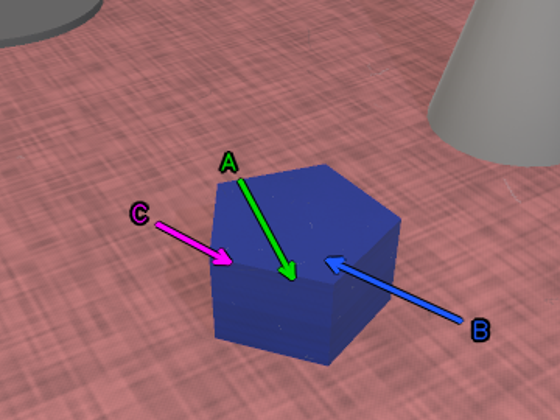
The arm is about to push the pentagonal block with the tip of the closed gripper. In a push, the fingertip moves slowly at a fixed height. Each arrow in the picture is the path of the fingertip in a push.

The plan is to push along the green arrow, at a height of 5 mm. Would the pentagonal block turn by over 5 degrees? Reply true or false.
false
